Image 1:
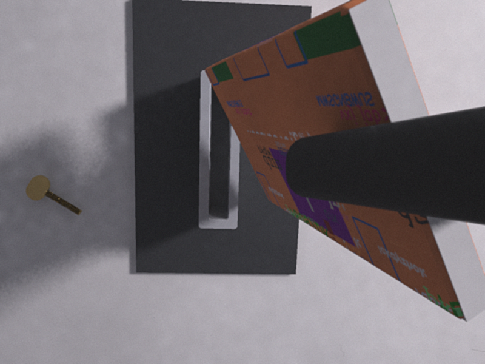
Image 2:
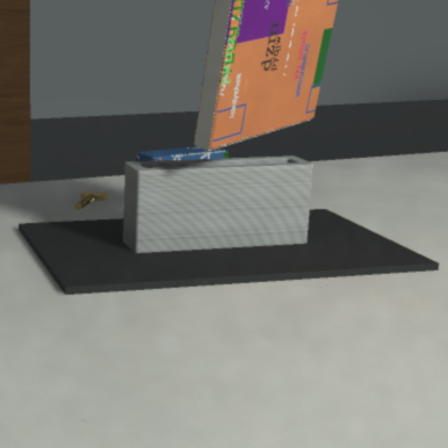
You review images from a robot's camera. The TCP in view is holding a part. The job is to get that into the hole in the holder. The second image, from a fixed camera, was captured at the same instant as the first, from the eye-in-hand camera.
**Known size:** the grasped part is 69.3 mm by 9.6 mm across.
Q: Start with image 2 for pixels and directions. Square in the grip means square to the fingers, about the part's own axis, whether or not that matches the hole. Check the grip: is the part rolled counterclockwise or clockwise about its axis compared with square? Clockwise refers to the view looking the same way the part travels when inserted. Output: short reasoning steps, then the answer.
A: Across its tip, its midline runs from [249, 128] to [263, 134]
Square in the fingers, that would run from [252, 127] to [259, 134]
So it's rolled about 29° counterclockwise
=> counterclockwise

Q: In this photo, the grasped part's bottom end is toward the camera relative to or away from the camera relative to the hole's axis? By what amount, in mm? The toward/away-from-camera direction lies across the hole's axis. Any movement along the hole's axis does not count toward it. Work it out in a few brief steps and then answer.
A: Tip at [256, 131], hole at [219, 163]
Gap along the axis ≈ 15.4 mm
Pushed straight in, it lands at [253, 167]
Its miss has a component of 3.1 px toward the camera
Scale that way ≈ 0.43 px/mm
Offset = 3.1 / 0.43 = 7.2 mm
=> toward, 7.2 mm

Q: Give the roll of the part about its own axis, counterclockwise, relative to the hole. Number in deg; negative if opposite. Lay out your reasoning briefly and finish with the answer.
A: Across its tip, its midline runs from [249, 128] to [263, 134]
Matched to the hole, that would run from [252, 127] to [259, 134]
So it's rolled about 29° counterclockwise
=> 29

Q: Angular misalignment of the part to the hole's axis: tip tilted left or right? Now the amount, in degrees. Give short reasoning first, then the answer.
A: Tip at [256, 131]
50 mm back along its center line: [277, 11]
If it were straight, that would be at [264, 7]
The difference has a component of 12.8 px right
At about 2.56 px/mm, that's 12.8 / 2.56 = 5.0 mm
Its rear end leans asin(5.0 / 50) = 6° that way, so its tip points left
=> left, 6°

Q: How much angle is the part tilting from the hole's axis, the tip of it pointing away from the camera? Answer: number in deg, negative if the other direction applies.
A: 12

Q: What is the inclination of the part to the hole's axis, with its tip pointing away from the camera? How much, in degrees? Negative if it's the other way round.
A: 12
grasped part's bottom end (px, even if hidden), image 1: [246, 134]
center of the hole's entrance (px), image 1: [219, 152]
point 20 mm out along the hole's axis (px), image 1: [219, 157]
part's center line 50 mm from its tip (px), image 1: [286, 142]
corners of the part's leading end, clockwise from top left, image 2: [195, 144], [298, 113], [312, 119], [209, 150]
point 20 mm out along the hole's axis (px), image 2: [222, 116]
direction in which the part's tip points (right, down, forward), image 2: [-0.08, 0.86, 0.50]
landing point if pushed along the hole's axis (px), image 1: [244, 132]
